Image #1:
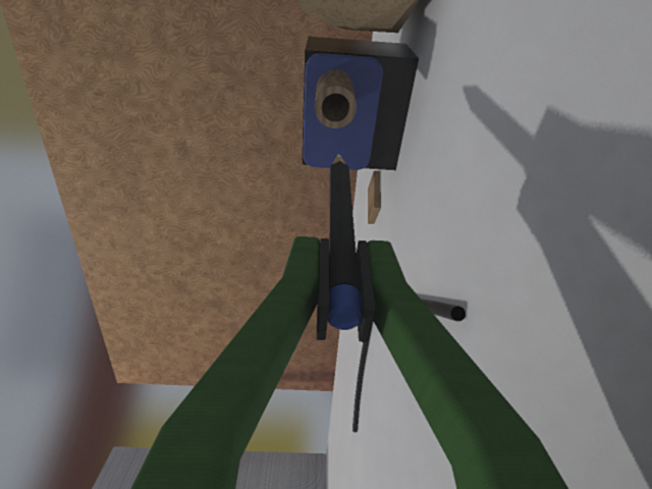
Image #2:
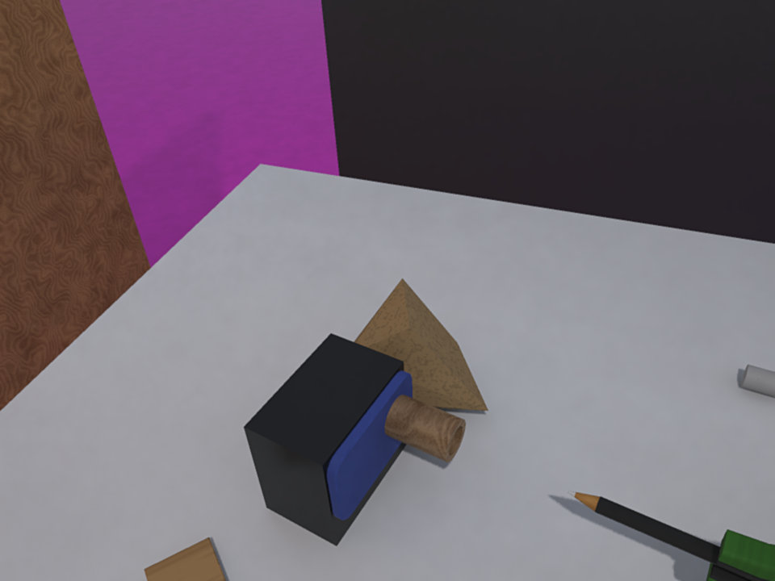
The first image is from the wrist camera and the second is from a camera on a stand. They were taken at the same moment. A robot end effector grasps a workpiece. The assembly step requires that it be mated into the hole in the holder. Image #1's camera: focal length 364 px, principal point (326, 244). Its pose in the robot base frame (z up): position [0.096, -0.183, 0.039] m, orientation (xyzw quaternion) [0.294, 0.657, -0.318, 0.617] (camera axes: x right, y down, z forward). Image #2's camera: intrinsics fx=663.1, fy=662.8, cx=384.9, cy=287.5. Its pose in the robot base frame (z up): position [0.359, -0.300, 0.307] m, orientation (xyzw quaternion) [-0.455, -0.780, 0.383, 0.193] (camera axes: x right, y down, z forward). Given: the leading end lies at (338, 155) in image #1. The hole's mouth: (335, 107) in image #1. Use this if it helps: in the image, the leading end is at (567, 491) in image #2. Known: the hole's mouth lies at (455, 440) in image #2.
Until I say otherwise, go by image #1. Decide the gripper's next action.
It's lined up and straight, so push it straight in.
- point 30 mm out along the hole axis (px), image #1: (336, 128)
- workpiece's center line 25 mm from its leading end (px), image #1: (339, 183)
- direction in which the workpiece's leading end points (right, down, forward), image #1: [0.01, -0.63, 0.78]
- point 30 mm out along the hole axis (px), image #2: (510, 464)
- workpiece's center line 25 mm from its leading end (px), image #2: (621, 514)
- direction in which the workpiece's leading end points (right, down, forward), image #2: [-0.86, -0.29, 0.43]
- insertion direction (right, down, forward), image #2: [-0.86, -0.29, 0.42]
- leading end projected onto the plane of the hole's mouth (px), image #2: (455, 442)
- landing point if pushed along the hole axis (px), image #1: (336, 109)
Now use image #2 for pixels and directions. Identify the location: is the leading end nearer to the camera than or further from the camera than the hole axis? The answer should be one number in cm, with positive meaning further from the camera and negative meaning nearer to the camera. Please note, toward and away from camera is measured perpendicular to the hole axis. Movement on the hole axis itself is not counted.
-0.01
